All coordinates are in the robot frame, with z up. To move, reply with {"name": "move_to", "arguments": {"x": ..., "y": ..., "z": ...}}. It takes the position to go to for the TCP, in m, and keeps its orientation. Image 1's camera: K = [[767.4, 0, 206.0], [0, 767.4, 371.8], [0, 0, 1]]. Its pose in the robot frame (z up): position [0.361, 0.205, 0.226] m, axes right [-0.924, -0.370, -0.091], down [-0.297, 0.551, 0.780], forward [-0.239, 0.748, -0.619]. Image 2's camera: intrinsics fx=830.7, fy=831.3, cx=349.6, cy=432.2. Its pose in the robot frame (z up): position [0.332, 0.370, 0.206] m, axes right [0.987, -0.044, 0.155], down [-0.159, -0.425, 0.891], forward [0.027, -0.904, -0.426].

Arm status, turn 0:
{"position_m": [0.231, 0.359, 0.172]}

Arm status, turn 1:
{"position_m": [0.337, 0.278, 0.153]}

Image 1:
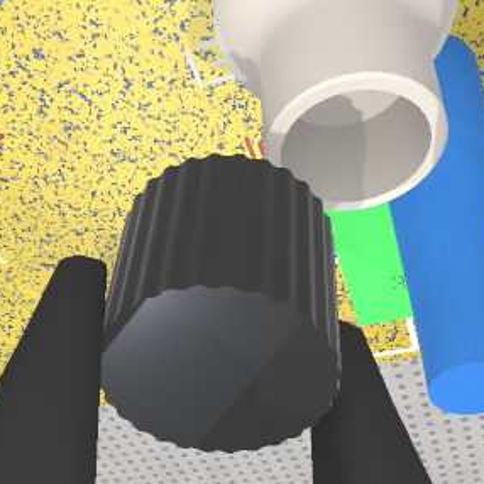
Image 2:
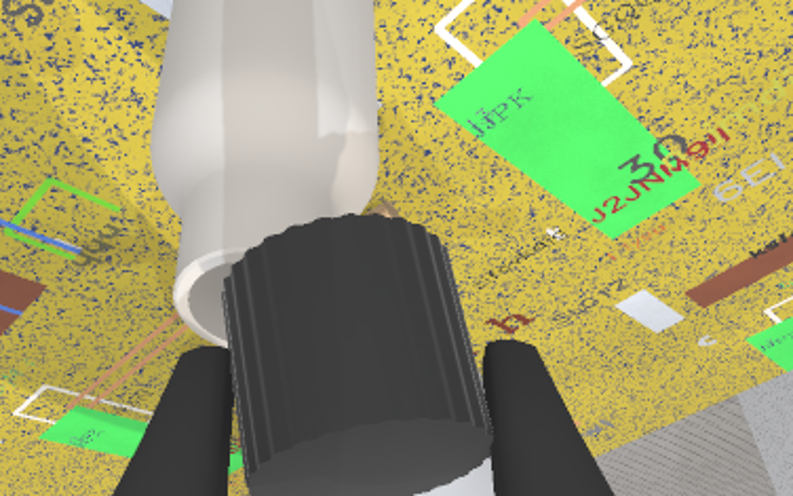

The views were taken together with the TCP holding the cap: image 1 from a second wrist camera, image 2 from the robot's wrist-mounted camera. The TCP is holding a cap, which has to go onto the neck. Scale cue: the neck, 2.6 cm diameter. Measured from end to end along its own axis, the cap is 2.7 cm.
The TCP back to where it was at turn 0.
{"name": "move_to", "arguments": {"x": 0.231, "y": 0.359, "z": 0.172}}

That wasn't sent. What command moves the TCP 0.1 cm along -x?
{"name": "move_to", "arguments": {"x": 0.336, "y": 0.278, "z": 0.153}}

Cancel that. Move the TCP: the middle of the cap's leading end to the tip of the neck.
{"name": "move_to", "arguments": {"x": 0.325, "y": 0.262, "z": 0.143}}
